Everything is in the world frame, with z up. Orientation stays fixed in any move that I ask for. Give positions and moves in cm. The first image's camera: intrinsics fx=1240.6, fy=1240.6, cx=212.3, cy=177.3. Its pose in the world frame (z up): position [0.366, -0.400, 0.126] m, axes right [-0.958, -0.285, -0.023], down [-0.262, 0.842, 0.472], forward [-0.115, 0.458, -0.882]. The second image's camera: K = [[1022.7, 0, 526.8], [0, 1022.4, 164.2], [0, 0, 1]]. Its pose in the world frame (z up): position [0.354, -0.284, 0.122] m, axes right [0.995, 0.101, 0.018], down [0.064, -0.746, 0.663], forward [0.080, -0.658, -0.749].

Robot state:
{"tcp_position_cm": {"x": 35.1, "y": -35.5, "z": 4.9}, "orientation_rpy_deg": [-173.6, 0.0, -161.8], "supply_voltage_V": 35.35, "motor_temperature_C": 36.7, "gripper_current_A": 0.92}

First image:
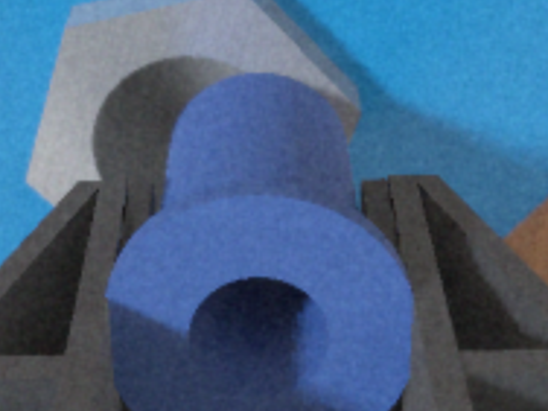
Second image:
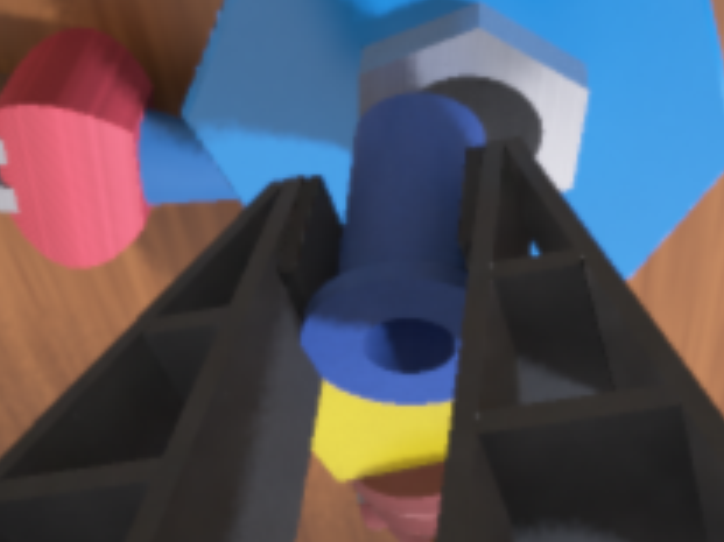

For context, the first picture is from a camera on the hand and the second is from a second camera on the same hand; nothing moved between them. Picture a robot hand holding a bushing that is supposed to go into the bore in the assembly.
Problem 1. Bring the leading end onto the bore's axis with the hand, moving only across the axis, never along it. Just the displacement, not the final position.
{"x": 0.5, "y": 0.1, "z": 0.0}
